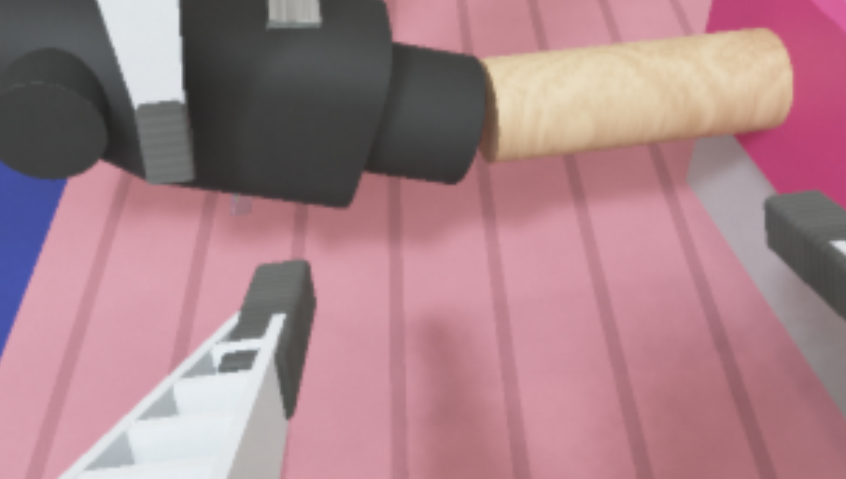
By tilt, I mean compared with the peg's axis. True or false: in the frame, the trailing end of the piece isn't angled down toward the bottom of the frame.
True
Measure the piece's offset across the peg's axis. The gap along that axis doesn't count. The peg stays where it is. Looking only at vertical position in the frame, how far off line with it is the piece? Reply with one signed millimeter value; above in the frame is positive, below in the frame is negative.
-1 mm
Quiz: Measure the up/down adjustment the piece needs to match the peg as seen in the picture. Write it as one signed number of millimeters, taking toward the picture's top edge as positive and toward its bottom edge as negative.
+1 mm
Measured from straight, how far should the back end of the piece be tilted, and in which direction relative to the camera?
5°, away from the camera
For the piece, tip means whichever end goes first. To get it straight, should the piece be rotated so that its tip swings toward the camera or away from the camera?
Toward the camera
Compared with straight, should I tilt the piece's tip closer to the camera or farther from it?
Closer to the camera.
